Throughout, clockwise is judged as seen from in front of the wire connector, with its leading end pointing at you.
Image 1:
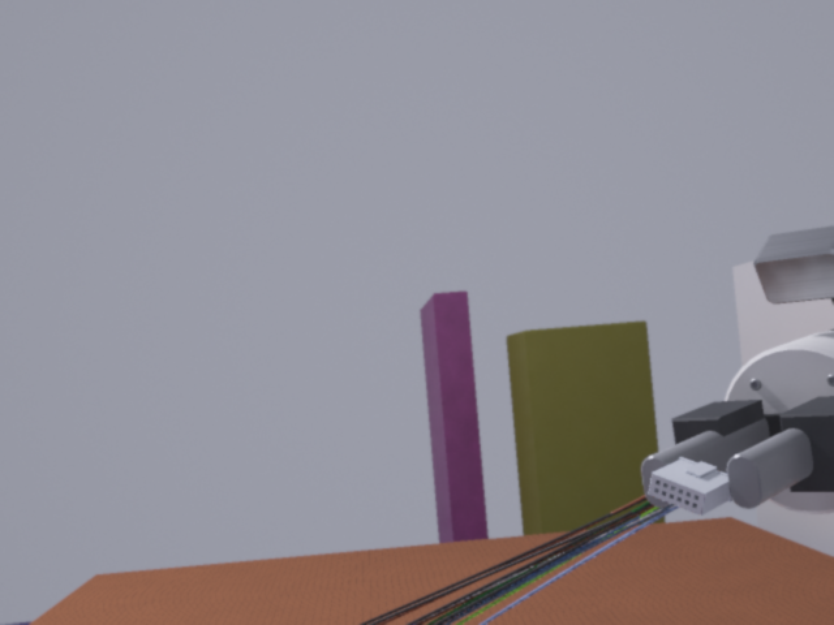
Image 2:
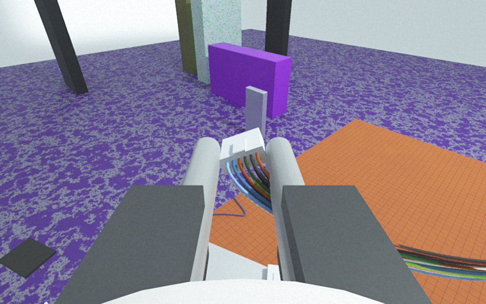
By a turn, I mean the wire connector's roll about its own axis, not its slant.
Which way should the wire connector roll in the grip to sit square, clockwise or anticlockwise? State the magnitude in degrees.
20° anticlockwise
